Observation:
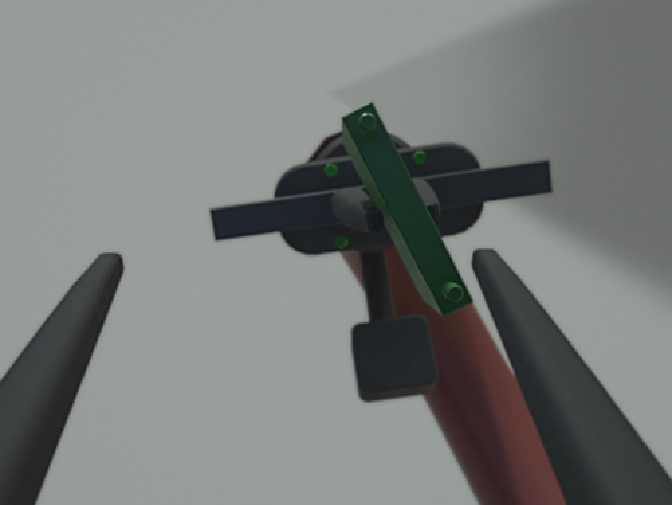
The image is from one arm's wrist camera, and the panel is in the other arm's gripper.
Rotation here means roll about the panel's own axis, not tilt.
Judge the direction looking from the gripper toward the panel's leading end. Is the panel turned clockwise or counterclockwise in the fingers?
Clockwise
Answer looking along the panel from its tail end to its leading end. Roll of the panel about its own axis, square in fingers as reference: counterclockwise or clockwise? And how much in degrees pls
19° clockwise
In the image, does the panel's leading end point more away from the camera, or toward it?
Toward
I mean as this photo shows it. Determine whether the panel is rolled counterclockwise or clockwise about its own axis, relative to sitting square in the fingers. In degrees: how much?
19° counterclockwise
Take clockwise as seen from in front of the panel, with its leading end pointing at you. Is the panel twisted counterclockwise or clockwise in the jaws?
Counterclockwise
